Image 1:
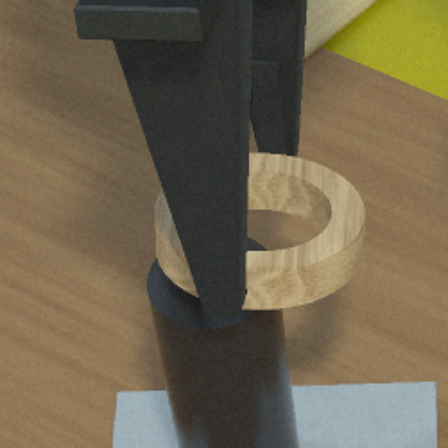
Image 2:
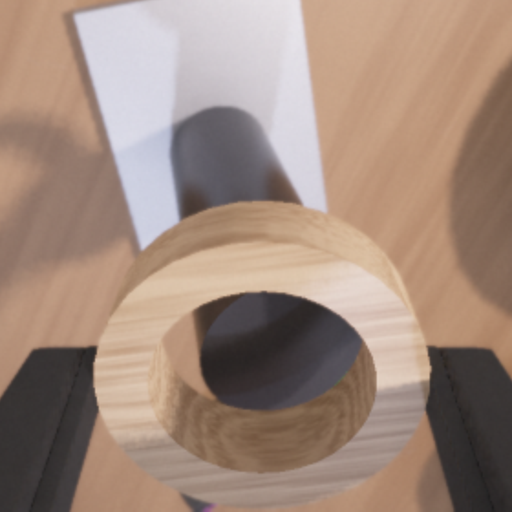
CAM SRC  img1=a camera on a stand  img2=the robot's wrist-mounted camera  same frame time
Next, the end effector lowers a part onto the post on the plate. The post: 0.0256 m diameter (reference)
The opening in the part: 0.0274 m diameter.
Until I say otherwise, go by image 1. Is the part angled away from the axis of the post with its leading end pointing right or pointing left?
left

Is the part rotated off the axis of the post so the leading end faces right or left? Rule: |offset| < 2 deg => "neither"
left
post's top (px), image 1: (212, 279)
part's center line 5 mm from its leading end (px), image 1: (260, 227)
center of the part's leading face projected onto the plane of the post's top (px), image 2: (254, 305)
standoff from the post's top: 4.9 mm
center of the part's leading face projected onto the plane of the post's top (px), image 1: (262, 266)
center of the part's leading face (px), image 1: (259, 249)

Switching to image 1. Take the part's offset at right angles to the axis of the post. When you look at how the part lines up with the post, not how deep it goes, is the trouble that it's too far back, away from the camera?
Yes

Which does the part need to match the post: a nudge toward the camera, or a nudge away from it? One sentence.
It needs a nudge toward the camera.
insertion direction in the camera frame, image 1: [0.03, 0.65, 0.76]
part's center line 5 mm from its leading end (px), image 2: (262, 360)
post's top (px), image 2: (284, 348)
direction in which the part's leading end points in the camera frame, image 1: [-0.06, 0.79, 0.61]
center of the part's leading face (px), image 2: (262, 331)

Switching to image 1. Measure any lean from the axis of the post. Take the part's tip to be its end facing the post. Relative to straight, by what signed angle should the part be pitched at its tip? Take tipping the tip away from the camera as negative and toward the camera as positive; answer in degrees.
-11°

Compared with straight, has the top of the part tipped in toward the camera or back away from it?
It has tipped 11 degrees back away from the camera.

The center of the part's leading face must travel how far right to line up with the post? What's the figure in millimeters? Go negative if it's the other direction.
-10.0

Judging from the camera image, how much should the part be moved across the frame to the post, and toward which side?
10.0 mm toward the left
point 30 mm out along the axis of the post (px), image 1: (194, 170)
